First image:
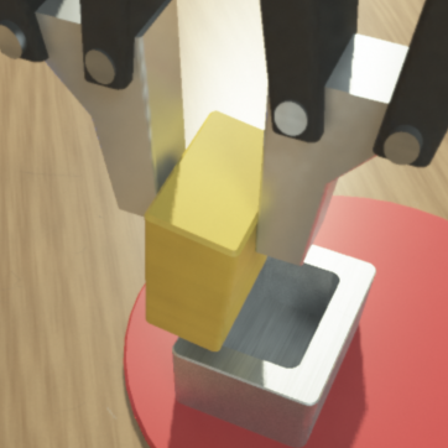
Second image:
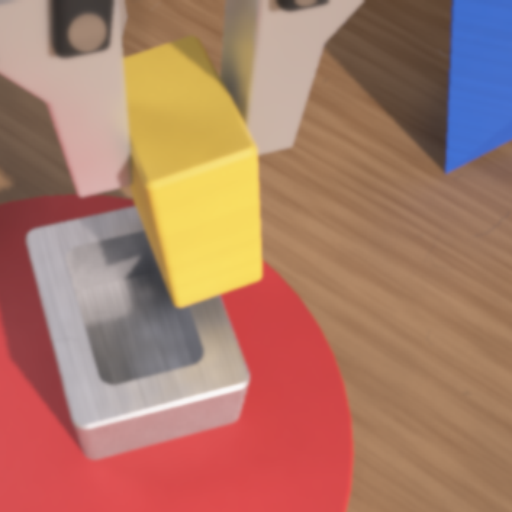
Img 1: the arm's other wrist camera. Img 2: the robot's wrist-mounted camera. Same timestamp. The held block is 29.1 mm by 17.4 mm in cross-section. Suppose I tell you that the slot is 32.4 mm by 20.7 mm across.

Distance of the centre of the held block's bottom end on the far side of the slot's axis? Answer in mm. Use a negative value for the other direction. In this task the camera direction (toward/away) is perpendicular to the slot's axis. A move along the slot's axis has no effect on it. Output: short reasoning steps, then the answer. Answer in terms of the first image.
The first image: bottom at (207, 288), slot at (279, 306)
The second image: bottom at (195, 239), slot at (133, 303)
Let g be the gap along the axis, d the offset away from the first image's camera, and s the offset to the right in the first image
s ≈ -16.4 mm
In the first image it looks 1.6 mm out along the axis: 0.7 g + 0.72 d + 0.06 s = 1.6
In the second image it looks 11.5 mm out along the axis: 0.53 g - 0.73 d - 0.43 s = 11.5
Solving: g = 5.7 mm, d = -2.0 mm
Answer: -2.0
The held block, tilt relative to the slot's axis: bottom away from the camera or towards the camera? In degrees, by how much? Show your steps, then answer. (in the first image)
If it were straight, the held block would be seen about 45° from end-on
It's seen about 37° from end-on
Its rear end leans 45 - 37 = 8° towards the camera, so its bottom points away from the camera
Answer: Away, 8 deg
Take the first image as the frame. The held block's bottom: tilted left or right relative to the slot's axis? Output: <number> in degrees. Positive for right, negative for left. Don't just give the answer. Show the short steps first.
Bottom at (207, 288)
30 mm back along its center line: (223, 182)
If it were straight, that would be at (209, 164)
The difference has a component of 16.1 px right
At about 5.67 px/mm, that's 16.1 / 5.67 = 2.8 mm
Its rear end leans asin(2.8 / 30) = 5° that way, so its bottom points left
Answer: -5
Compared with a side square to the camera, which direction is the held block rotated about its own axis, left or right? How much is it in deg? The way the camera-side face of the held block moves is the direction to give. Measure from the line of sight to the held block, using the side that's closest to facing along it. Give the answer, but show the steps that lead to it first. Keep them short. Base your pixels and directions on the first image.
Across its bottom, its midline runs from (175, 274) to (240, 302)
Square to the camera, that would run from (172, 282) to (243, 294)
So it's rolled about 17° left
Answer: Left, 17 deg
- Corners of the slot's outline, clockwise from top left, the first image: (264, 248), (343, 274), (296, 372), (209, 340)
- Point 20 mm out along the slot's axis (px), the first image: (290, 235)
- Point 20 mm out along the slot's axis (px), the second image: (128, 239)
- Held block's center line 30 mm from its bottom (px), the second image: (174, 110)
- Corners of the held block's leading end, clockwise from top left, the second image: (137, 202), (211, 177), (259, 279), (178, 307)
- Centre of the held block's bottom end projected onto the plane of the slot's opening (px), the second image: (194, 256)
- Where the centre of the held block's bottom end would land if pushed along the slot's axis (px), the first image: (207, 306)
